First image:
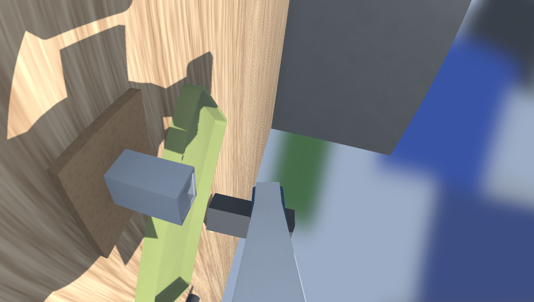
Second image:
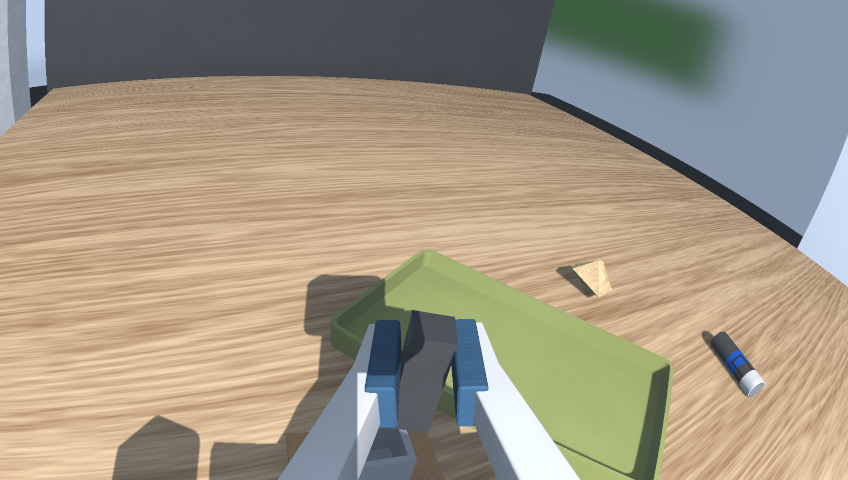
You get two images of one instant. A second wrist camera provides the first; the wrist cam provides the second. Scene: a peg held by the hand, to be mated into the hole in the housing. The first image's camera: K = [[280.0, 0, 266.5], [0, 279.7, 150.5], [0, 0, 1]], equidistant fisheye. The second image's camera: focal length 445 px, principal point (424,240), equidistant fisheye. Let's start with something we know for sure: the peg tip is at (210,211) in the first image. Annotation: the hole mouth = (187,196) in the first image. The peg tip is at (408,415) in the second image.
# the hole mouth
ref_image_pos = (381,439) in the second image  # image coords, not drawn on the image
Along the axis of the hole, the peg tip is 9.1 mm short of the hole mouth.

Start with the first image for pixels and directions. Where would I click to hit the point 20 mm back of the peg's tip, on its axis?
(256,221)

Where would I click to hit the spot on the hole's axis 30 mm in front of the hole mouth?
(259,215)

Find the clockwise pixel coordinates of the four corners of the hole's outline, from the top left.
(192,174), (194,195), (183,218), (179,198)

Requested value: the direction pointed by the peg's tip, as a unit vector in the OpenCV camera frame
[-0.98, -0.21, -0.01]

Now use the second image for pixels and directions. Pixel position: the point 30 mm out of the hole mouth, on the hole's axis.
(394,377)

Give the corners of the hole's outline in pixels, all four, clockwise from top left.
(355,425), (396,420), (407,454), (365,460)

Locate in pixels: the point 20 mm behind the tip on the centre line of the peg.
(422,369)

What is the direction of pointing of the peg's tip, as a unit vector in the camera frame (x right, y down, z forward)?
[-0.20, 0.88, 0.43]

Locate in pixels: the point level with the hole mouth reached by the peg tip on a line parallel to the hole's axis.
(404,432)

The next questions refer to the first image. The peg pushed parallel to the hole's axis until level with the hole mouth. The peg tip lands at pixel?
(190,205)

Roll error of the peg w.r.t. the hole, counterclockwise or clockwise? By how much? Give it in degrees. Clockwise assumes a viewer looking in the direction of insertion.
18° clockwise

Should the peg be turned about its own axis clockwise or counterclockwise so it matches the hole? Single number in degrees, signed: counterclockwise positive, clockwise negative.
18

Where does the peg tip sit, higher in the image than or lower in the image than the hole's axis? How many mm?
3.3 mm lower

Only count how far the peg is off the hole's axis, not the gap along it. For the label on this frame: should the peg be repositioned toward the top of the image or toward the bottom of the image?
Top

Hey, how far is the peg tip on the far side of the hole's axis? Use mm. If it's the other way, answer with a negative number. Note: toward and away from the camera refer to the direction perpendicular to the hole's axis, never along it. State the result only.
7.4

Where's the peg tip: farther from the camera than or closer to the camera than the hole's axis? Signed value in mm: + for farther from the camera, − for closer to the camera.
7.4

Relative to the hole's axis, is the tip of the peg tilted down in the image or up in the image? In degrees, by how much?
1° down

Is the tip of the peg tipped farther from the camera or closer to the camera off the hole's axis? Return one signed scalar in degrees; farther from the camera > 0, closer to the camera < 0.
-4

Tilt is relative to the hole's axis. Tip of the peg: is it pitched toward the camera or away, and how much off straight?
Toward, 4°

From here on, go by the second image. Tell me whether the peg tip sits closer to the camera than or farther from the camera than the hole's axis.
Farther
